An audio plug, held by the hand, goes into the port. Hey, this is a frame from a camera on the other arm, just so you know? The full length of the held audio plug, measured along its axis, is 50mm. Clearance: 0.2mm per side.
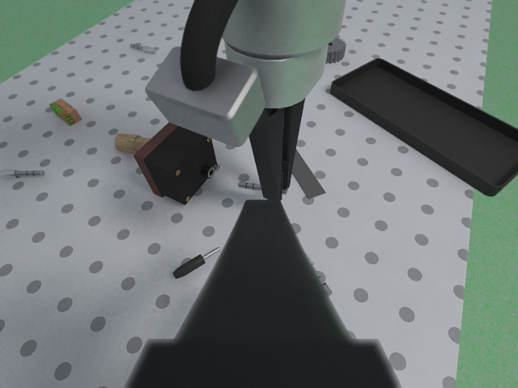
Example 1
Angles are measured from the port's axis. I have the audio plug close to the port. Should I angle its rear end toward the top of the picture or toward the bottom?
Bottom
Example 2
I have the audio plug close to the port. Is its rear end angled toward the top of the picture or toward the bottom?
Top
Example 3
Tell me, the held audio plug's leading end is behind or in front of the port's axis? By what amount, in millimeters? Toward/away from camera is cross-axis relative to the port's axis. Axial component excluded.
Behind, 0.1 mm
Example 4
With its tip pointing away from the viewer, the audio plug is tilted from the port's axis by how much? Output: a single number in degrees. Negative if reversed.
3.0
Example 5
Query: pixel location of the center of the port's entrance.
[211, 172]
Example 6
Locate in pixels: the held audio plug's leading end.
[238, 184]
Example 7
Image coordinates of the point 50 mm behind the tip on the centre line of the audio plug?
[285, 191]
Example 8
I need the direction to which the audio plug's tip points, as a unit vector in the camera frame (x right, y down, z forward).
[-0.92, -0.16, 0.35]
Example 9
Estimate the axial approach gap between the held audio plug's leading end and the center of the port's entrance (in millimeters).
33.9 mm
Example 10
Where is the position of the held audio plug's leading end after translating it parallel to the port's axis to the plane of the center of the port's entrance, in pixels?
[211, 172]
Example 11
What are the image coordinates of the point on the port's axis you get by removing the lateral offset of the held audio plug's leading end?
[238, 184]
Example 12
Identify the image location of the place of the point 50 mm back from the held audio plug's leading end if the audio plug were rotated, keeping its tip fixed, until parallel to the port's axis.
[283, 203]
